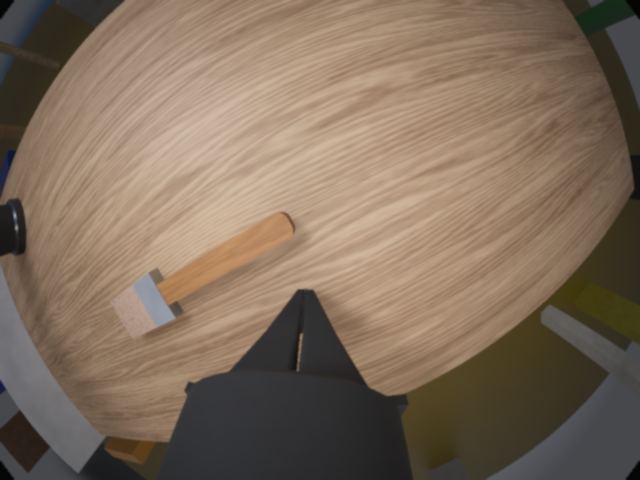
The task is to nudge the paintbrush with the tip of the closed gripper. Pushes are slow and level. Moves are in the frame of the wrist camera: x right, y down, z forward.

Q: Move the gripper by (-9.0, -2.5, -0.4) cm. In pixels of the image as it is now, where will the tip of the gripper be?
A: (182, 254)

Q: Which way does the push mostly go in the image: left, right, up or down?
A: left

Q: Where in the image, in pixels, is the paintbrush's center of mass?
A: (170, 290)

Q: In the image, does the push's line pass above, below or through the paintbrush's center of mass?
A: Above it

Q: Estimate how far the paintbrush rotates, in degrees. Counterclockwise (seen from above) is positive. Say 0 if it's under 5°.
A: 21

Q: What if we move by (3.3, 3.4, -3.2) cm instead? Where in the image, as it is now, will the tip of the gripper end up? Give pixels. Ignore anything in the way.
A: (361, 359)

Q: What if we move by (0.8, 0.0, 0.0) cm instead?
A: (318, 292)
